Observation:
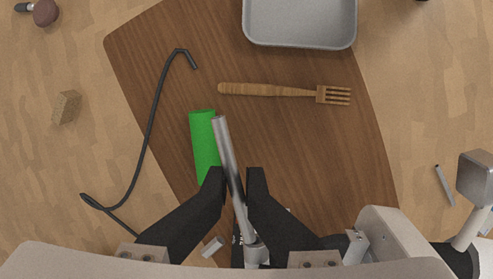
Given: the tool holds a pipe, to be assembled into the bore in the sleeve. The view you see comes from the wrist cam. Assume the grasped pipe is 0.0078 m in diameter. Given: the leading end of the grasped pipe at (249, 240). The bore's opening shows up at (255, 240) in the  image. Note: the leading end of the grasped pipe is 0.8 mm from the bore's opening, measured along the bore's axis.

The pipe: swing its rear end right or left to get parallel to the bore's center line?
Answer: Right
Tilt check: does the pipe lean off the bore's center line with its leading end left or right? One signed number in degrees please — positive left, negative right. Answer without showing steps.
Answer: -9
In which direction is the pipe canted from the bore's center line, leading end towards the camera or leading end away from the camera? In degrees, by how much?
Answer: Towards, 2 deg
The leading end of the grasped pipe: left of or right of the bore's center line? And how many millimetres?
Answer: Left, 3.4 mm
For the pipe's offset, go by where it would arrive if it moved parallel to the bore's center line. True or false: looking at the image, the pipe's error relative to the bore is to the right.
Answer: False
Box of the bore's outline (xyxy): [248, 236, 262, 244]
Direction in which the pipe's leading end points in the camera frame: [0.22, 0.94, 0.24]
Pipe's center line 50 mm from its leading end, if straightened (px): (244, 160)
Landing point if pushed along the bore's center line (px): (249, 241)
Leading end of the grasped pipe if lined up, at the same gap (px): (255, 239)
